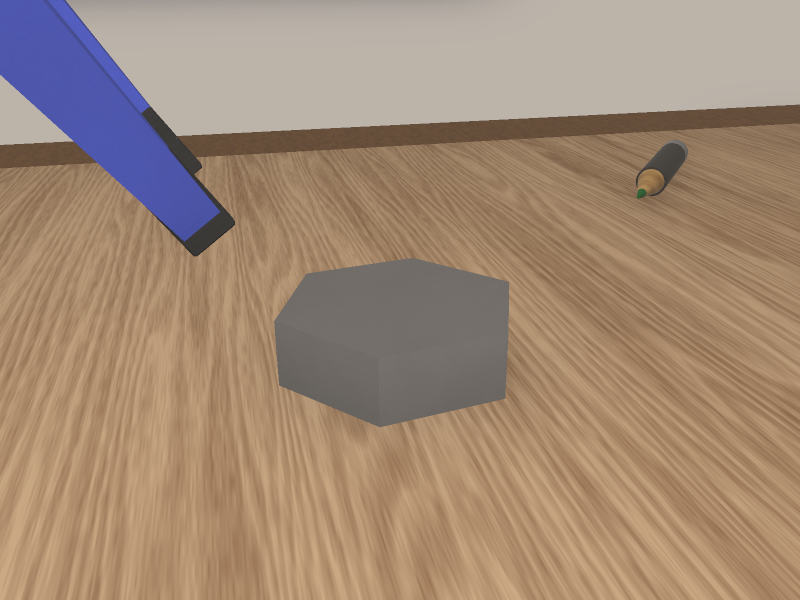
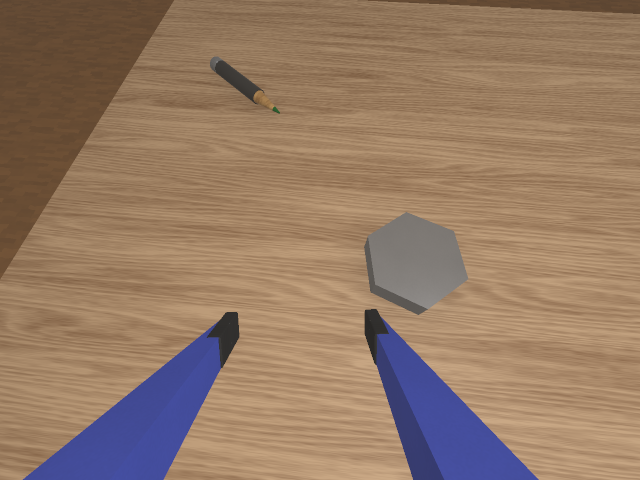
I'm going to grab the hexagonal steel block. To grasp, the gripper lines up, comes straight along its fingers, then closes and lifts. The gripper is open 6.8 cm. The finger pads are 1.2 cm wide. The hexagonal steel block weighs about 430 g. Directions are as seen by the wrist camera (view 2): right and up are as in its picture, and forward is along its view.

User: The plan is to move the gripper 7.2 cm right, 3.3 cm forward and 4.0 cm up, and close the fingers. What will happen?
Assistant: It's held firmly, and lifts cleanly.

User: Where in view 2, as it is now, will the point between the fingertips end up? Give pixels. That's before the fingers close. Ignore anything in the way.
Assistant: (413, 248)

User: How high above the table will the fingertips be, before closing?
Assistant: 1.7 cm

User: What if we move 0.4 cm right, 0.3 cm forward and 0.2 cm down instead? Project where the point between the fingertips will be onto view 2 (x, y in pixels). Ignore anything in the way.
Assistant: (309, 326)

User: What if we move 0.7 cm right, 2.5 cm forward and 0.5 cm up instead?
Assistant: (315, 303)
